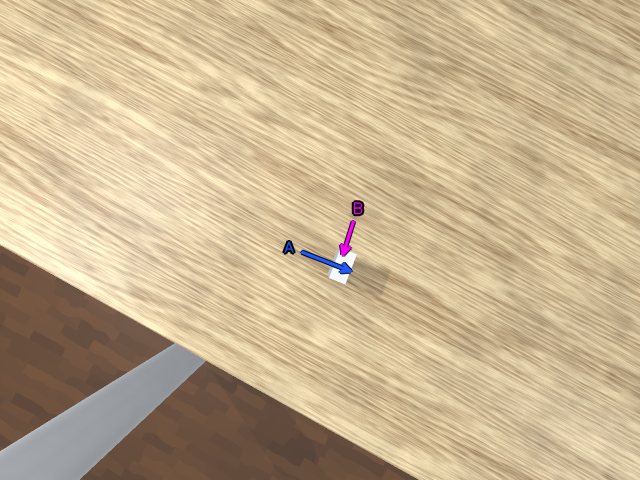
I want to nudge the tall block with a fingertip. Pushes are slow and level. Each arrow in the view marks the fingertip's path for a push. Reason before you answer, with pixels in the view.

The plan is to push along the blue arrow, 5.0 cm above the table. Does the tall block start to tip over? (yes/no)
Center of mass: (340, 264)
Path: (302, 252) to (349, 270)
The push is 5.0 cm up, and the edge of the base is 0.8 cm past the center of mass.
Tipping takes table friction over about 0.2, and most tables have more.
Answer: yes
